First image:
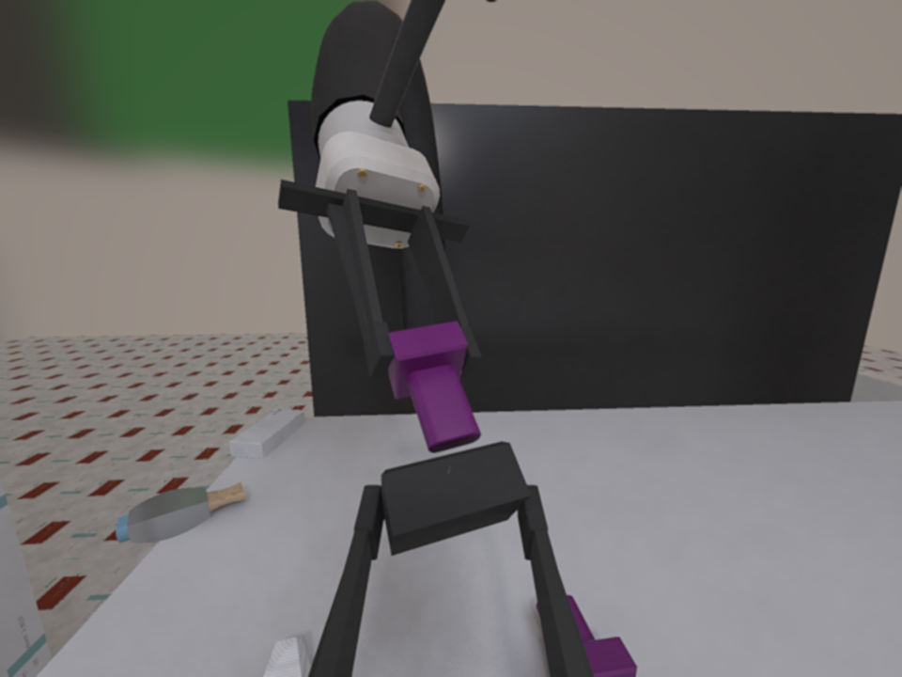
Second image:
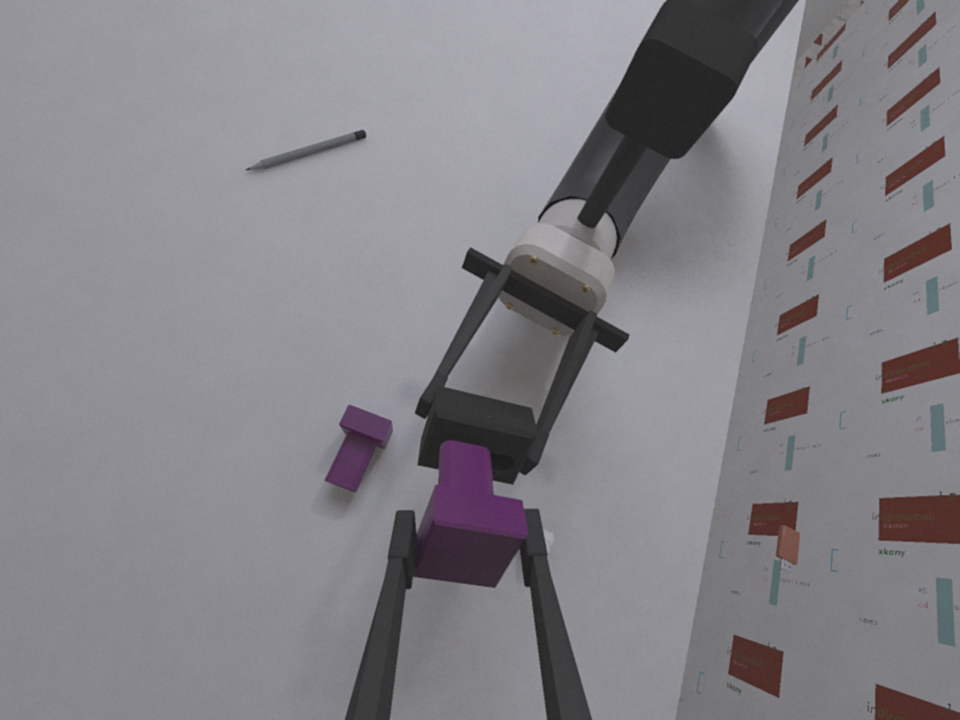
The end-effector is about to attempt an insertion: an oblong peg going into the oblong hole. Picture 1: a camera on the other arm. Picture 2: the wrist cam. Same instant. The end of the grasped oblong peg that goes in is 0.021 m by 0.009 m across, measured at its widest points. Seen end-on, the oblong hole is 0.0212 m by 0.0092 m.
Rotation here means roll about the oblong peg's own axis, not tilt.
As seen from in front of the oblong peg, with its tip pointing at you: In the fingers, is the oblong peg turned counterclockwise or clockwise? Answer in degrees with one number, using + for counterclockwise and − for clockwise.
17.1

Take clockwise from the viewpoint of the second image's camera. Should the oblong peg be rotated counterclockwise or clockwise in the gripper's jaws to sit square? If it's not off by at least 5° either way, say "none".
counterclockwise

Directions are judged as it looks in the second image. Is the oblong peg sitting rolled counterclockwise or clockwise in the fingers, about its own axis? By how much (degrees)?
clockwise, 17.1°

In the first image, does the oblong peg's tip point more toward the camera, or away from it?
toward
